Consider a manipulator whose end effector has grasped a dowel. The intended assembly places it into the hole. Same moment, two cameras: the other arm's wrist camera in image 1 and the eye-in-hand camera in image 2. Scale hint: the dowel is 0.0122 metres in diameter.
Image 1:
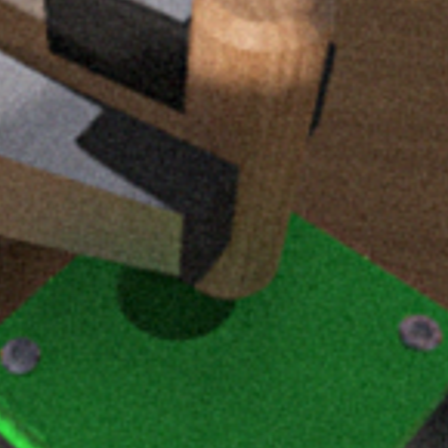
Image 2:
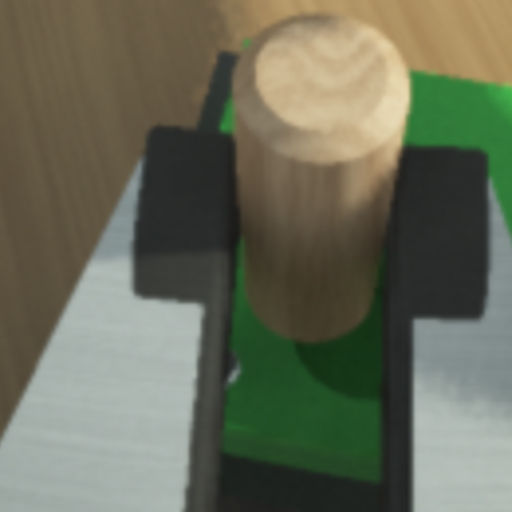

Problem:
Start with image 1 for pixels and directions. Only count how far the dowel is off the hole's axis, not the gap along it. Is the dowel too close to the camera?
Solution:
No.

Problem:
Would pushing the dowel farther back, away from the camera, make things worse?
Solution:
Yes

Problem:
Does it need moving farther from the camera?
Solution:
No.

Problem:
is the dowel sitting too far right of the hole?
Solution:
yes

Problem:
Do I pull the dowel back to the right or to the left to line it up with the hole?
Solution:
left

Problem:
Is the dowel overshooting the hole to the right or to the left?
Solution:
right
